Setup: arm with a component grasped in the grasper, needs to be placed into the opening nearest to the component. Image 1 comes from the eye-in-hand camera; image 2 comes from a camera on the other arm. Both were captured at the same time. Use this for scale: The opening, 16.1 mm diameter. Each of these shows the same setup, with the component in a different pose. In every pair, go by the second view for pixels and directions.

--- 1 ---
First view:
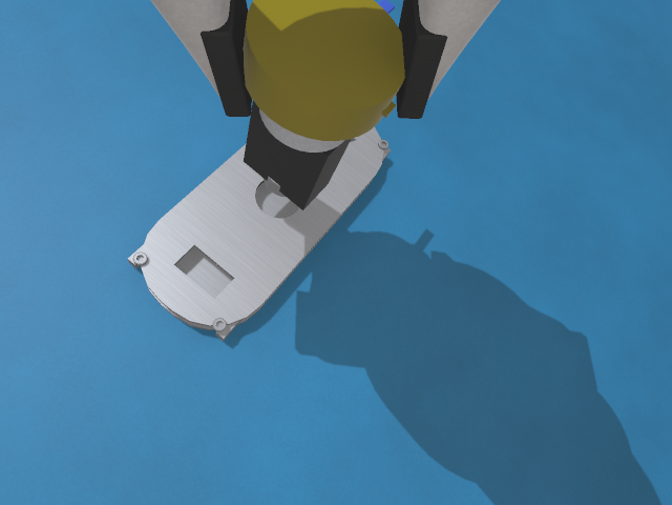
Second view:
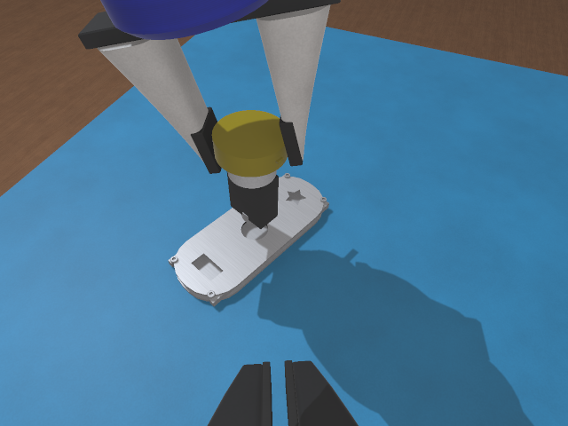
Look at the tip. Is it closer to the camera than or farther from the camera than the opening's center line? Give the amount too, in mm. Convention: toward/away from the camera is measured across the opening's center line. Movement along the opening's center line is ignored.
0.0 mm
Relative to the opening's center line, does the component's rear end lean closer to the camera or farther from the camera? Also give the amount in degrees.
closer, 0.2°
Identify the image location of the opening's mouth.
(254, 229)

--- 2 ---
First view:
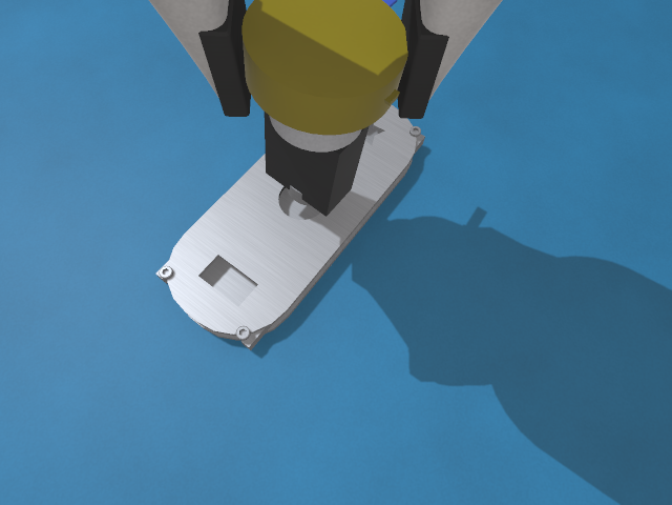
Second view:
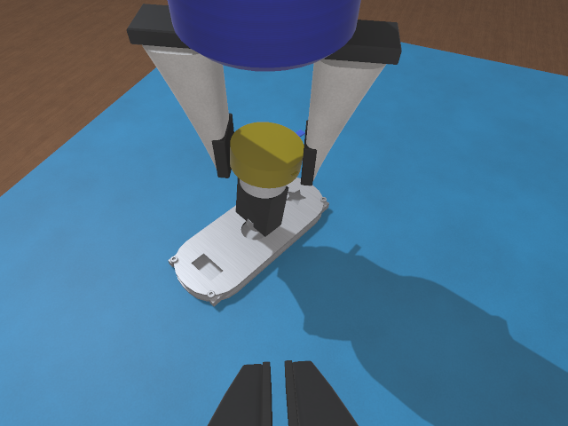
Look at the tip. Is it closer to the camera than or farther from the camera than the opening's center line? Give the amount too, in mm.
farther, 0.2 mm
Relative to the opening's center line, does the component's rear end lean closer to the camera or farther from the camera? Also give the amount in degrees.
closer, 0.9°
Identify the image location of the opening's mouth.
(254, 229)

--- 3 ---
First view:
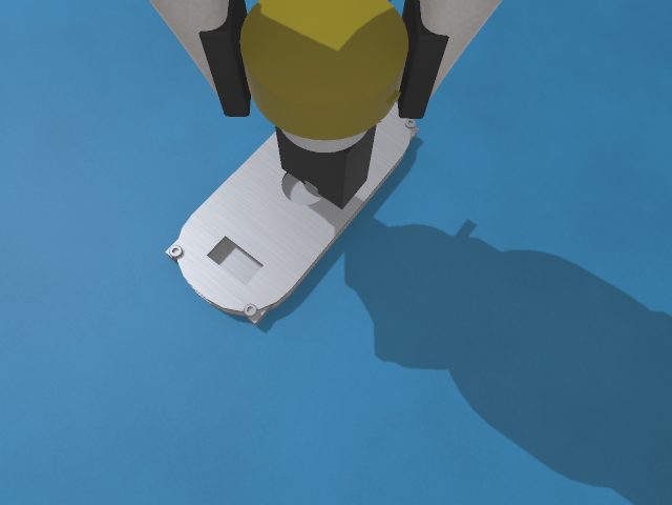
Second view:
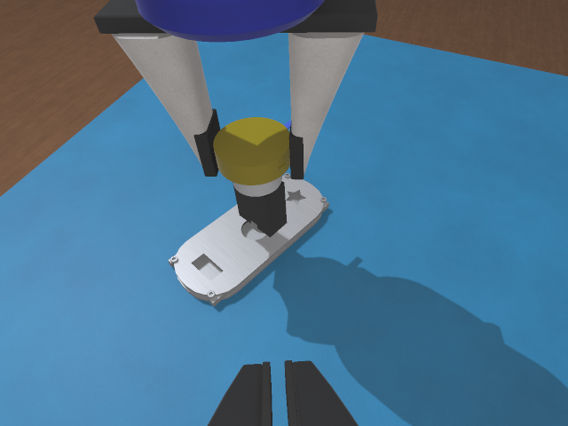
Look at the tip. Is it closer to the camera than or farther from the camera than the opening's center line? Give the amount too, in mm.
closer, 5.9 mm
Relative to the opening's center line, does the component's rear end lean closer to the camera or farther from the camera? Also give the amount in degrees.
farther, 0.8°
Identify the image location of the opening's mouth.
(254, 229)

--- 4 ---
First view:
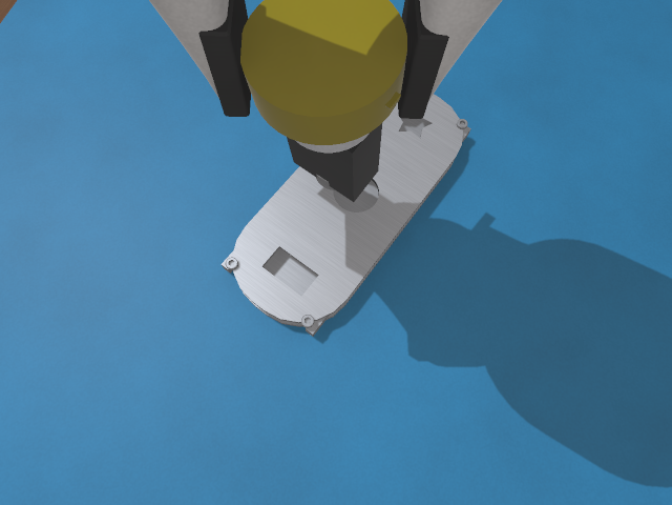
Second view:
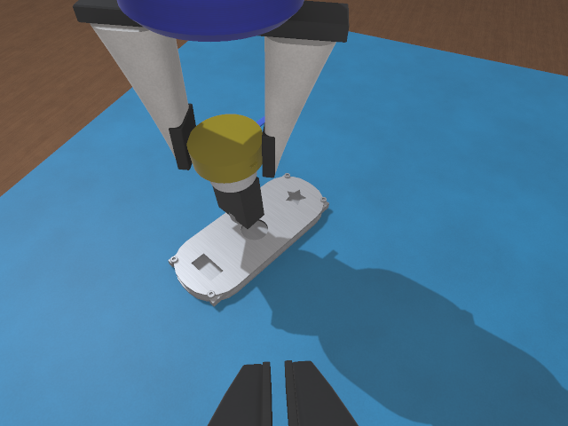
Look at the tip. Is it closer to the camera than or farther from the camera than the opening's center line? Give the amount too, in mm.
farther, 3.1 mm
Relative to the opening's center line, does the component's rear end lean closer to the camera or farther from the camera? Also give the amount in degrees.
closer, 3.2°
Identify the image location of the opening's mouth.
(254, 229)

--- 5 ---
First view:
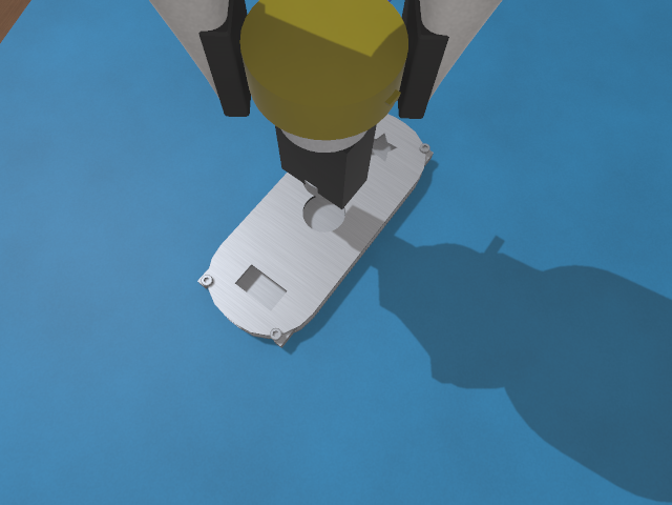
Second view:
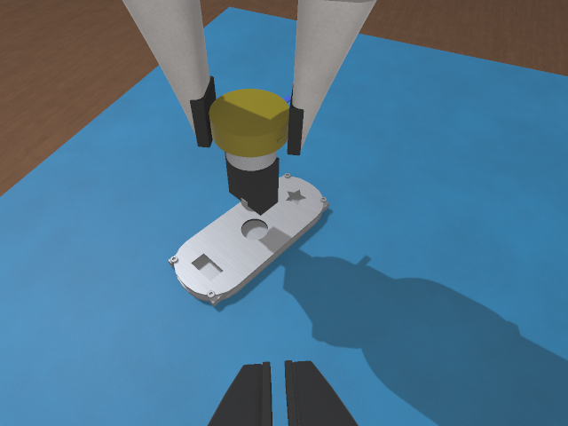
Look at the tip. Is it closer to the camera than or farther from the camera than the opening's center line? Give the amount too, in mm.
0.0 mm
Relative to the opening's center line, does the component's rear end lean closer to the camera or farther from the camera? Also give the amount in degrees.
0.0°
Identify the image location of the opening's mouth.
(254, 229)

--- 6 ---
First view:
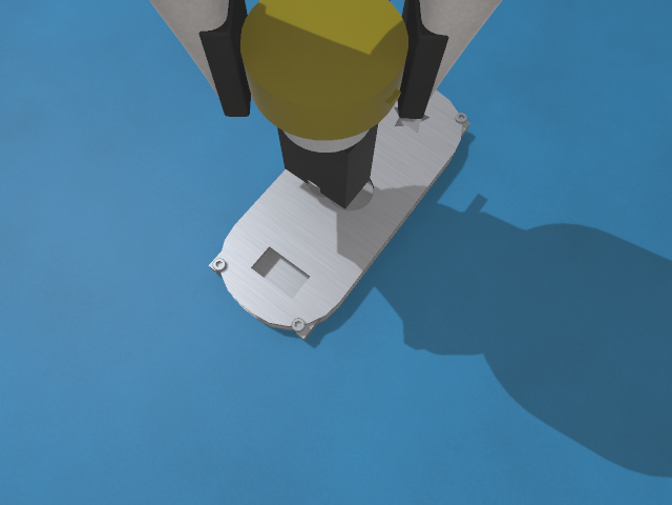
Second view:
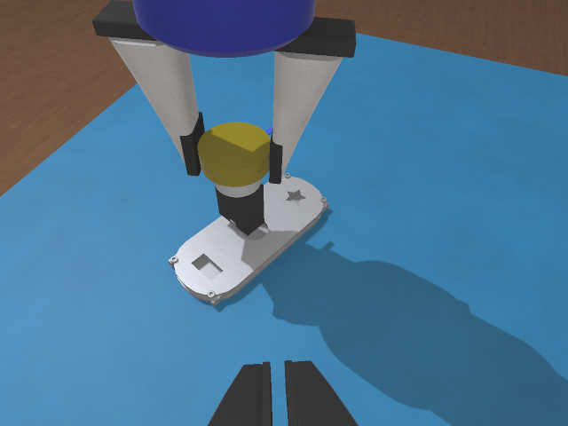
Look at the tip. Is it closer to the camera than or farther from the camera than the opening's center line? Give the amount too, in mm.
farther, 2.7 mm
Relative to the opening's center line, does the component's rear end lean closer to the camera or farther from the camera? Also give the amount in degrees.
0.0°
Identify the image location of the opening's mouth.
(254, 229)
